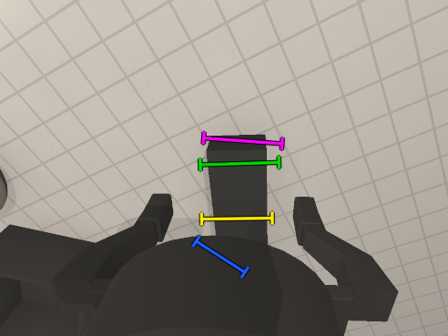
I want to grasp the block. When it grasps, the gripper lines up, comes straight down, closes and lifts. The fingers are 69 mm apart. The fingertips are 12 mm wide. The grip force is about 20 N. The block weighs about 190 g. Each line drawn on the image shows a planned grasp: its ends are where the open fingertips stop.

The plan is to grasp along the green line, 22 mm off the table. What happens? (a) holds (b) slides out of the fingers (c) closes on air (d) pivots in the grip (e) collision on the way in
a
